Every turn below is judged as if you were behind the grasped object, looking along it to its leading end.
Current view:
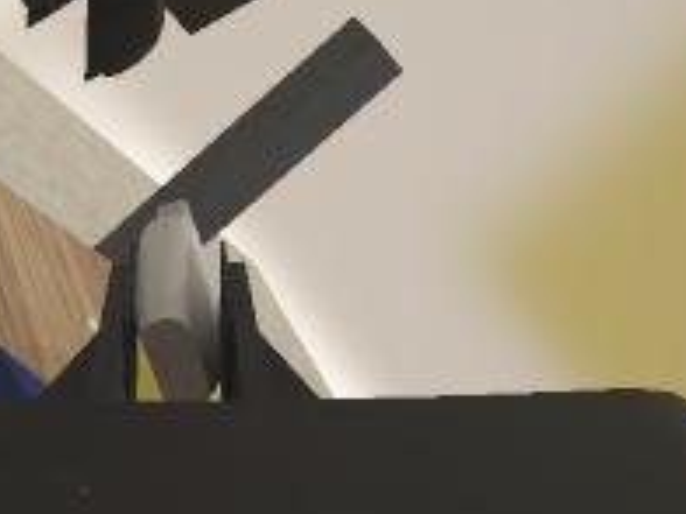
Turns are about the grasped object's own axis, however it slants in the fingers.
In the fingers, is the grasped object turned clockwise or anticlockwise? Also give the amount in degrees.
Anticlockwise, 18°
